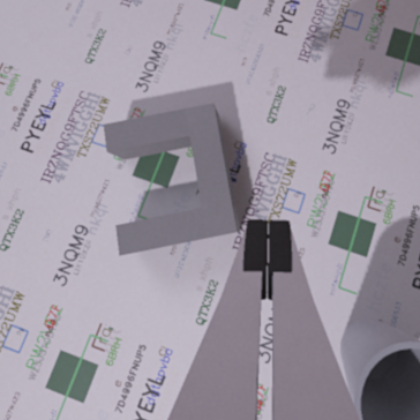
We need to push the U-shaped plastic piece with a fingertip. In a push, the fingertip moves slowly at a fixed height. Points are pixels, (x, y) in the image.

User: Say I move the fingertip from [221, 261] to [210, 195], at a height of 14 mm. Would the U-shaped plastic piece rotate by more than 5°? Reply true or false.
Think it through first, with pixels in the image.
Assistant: In the image, it goes mostly up.
The center of mass is at [183, 177].
The push's line passes right of the center of mass.
Pushing up, right of the center of mass, turns it counterclockwise.
Answer: true
